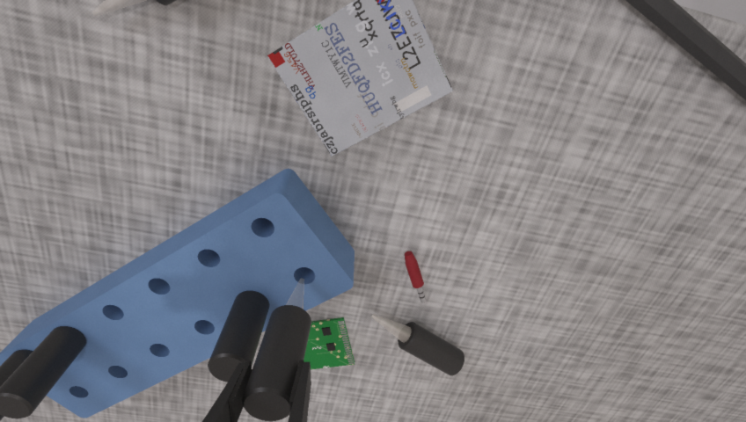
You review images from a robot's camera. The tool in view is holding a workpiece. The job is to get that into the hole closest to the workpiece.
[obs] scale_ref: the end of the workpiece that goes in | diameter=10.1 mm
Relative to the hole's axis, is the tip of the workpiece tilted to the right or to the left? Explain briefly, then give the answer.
Tip at (302, 279)
50 mm back along its center line: (279, 361)
If it were straight, that would be at (284, 361)
The difference has a component of 4.5 px to the left
At about 2.62 px/mm, that's 4.5 / 2.62 = 1.7 mm
Its rear end leans asin(1.7 / 50) = 2° that way, so its tip points to the right
So: Right
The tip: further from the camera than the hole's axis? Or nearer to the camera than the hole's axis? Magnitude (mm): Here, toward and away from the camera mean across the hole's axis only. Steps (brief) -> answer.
Tip at (302, 279), hole at (304, 275)
Gap along the axis ≈ 2.6 mm
Pushed straight in, it lands at (302, 276)
Its miss has a component of 1.0 px further from the camera
Scale that way ≈ 1.58 px/mm
Offset = 1.0 / 1.58 = 0.6 mm
So: Further, 0.6 mm
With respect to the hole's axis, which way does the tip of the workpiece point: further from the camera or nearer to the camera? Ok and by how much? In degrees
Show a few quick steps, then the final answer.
If it were straight, the workpiece would be seen about 39° from end-on
It's seen about 40° from end-on
Its rear end leans 40 - 39 = 1° further from the camera, so its tip points nearer to the camera
So: Nearer, 1°
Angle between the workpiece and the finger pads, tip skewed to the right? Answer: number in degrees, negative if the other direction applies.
2
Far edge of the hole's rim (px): (302, 284)
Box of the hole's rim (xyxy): [293, 267, 315, 284]
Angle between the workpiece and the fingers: 14°
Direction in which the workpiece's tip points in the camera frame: [0.02, -0.48, 0.88]
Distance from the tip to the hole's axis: 1.0 mm
